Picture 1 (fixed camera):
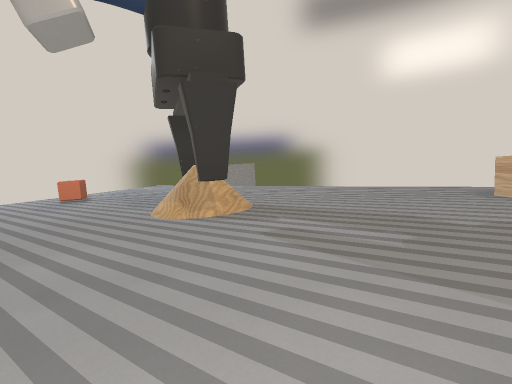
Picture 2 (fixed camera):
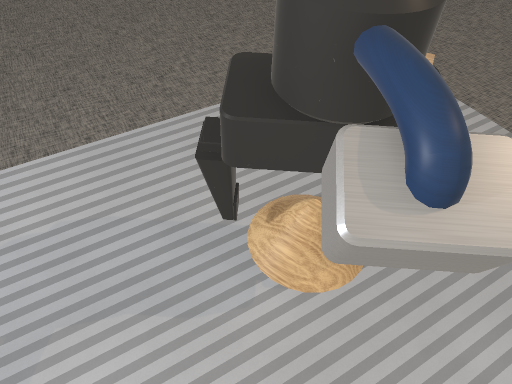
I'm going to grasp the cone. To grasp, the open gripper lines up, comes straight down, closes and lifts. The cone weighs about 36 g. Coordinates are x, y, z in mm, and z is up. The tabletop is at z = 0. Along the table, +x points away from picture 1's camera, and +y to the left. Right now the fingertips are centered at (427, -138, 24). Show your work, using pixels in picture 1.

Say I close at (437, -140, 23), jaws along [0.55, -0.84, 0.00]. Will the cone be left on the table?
Open fingertips: (147, 183) and (250, 174)
Their height above the table: 23 mm
Way in: clear.
The fingers overlap it by 11 mm from their tips.
They meet a corner or a slope.
That's too steep for friction to hold.
Answer: Yes.
